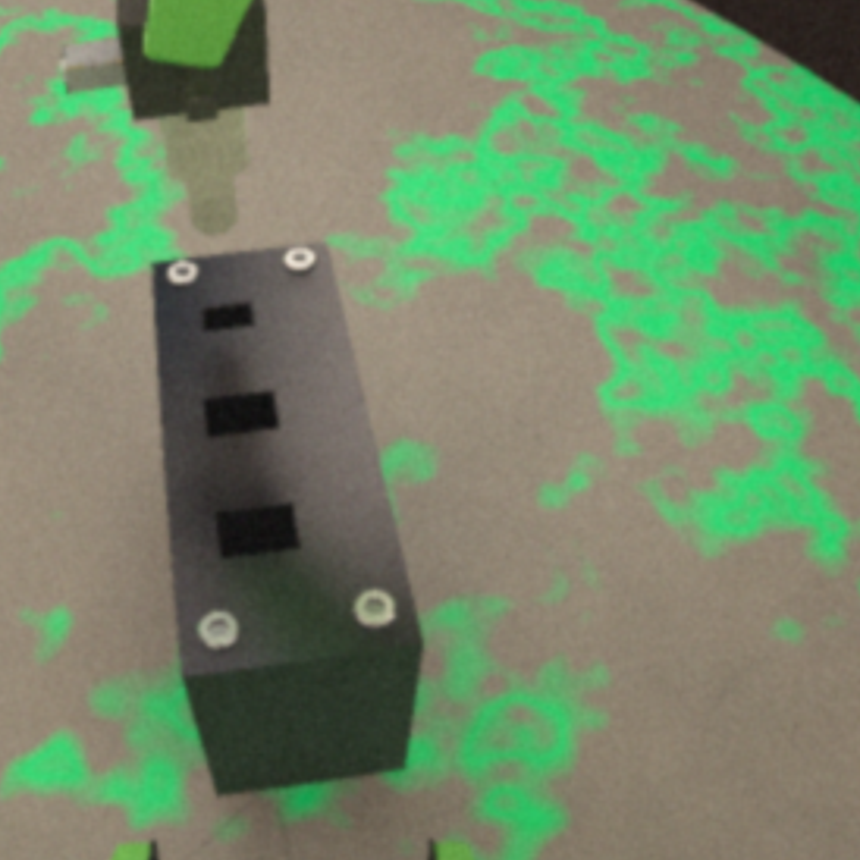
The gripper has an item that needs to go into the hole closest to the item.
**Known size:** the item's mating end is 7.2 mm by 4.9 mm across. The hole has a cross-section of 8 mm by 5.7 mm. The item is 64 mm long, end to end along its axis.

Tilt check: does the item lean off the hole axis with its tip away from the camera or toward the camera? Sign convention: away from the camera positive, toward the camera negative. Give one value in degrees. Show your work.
Tip at [215, 229]
30 mm back along its center line: [199, 89]
If it were straight, that would be at [200, 67]
The difference has a component of 18.9 px toward the camera
At about 3.46 px/mm, that's 18.9 / 3.46 = 5.5 mm
Its rear end leans asin(5.5 / 30) = 11° that way, so its tip points away from the camera
Answer: 11

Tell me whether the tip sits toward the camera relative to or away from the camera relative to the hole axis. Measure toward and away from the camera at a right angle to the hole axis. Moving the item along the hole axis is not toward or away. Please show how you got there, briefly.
Tip at [215, 229], hole at [228, 315]
Gap along the axis ≈ 14.2 mm
Pushed straight in, it lands at [222, 295]
Its miss has a component of 21.3 px away from the camera
Scale that way ≈ 4.0 px/mm
Offset = 21.3 / 4.0 = 5.3 mm
Answer: away

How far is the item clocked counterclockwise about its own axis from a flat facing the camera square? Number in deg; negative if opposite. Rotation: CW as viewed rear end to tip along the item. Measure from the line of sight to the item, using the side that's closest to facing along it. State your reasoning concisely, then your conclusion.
Across its tip, its midline runs from [206, 230] to [224, 228]
Square to the camera, that would run from [206, 230] to [224, 228]
So it's rolled about 0°
Answer: 0

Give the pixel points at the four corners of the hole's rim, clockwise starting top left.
[203, 307], [250, 301], [253, 324], [205, 330]

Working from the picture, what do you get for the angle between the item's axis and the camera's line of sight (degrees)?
41°

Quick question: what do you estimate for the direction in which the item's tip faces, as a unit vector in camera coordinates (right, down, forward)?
[-0.02, 0.49, 0.87]

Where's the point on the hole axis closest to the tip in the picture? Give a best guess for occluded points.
[221, 250]

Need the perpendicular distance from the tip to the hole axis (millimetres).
5.3 mm
